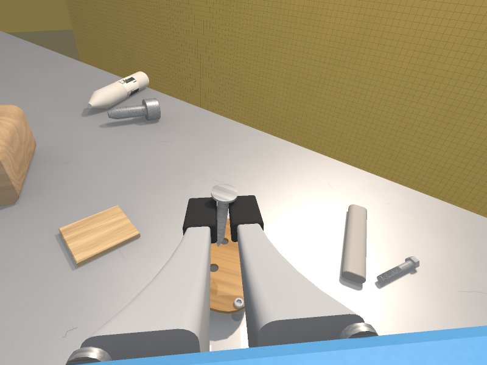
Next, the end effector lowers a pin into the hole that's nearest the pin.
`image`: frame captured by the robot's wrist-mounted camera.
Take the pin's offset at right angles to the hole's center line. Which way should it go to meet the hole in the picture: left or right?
Left

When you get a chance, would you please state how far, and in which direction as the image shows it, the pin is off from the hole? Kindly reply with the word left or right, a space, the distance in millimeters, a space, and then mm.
right 1.6 mm

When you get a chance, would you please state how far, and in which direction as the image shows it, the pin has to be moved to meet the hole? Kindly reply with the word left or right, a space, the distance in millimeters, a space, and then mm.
left 1.6 mm

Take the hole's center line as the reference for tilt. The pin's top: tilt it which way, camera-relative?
Away from the camera.

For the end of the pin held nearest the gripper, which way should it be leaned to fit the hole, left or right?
left

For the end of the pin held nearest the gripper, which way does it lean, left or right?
right

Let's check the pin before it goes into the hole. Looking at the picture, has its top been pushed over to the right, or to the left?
Right

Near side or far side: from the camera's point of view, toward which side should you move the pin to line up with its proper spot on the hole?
Far side

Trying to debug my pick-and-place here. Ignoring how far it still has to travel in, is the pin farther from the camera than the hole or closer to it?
Closer
